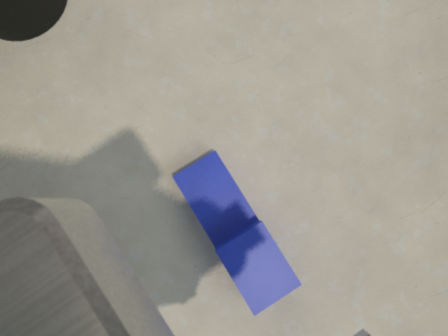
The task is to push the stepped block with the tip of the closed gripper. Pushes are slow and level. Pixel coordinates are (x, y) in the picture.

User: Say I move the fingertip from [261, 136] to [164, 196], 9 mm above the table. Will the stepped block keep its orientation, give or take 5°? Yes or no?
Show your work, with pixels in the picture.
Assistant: In the picture, it goes mostly left.
The center of mass is at [241, 240].
The push's line passes above the center of mass.
Pushing left, above the center of mass, turns it counterclockwise.
Answer: No
